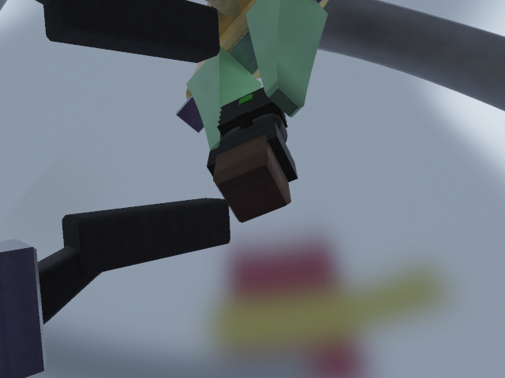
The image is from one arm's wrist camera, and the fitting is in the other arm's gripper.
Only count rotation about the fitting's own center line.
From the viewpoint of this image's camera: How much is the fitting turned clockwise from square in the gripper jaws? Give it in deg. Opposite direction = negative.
+21
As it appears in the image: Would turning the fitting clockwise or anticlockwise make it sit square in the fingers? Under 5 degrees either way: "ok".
Anticlockwise
